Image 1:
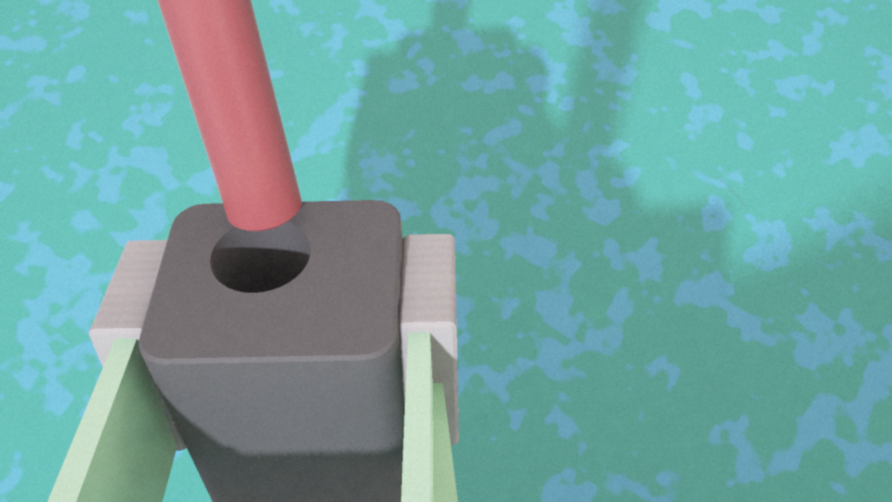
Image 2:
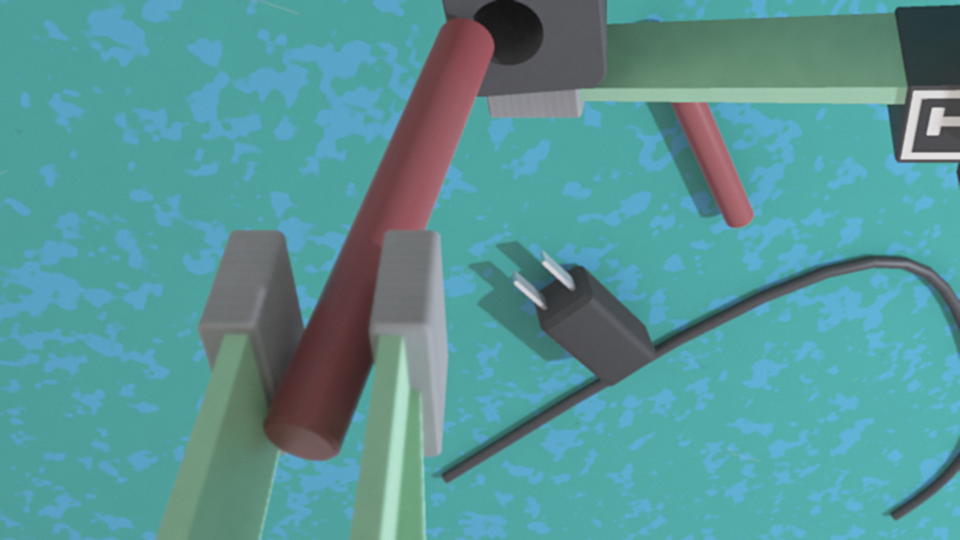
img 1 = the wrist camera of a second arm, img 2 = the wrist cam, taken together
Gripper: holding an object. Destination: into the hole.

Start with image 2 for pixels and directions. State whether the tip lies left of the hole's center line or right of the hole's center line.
Left

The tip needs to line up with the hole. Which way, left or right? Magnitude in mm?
Right, 6.8 mm

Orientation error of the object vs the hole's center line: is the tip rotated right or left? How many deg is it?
Right, 8 deg

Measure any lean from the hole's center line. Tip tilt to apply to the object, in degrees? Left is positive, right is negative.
+8°

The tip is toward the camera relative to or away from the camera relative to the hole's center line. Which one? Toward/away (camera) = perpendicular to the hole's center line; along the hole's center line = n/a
Away

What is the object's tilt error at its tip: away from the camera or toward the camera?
The tip is off by 8° toward the camera.

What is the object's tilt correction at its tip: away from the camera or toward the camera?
The tip needs 8° away from the camera.
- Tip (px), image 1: (265, 211)
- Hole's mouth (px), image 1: (260, 254)
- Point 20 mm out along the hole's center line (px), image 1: (230, 142)
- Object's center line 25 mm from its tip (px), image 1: (218, 47)
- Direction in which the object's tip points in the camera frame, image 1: [0.11, 0.79, 0.61]
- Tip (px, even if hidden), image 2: (466, 40)
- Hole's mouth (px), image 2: (506, 33)
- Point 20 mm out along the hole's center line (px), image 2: (496, 97)
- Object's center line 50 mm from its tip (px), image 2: (381, 245)
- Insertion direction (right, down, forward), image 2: [0.10, -0.70, 0.70]
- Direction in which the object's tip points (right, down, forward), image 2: [0.25, -0.76, 0.60]
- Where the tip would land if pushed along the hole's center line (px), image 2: (467, 37)
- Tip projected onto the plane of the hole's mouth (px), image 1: (267, 216)
